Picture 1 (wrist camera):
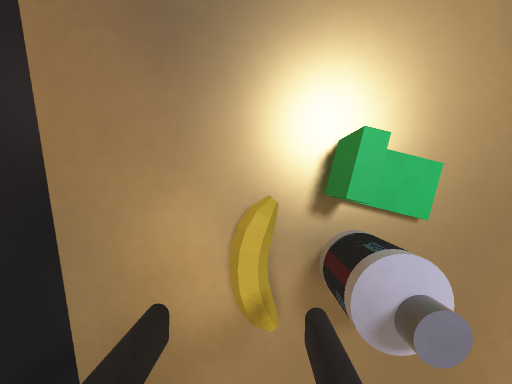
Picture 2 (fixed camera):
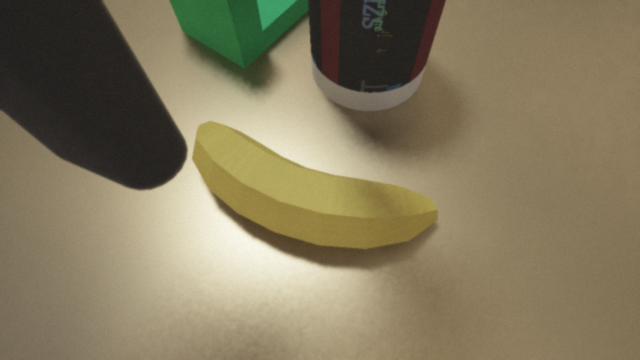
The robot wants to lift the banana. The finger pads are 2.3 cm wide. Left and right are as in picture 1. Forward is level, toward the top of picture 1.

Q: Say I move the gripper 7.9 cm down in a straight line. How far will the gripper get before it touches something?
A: All the way
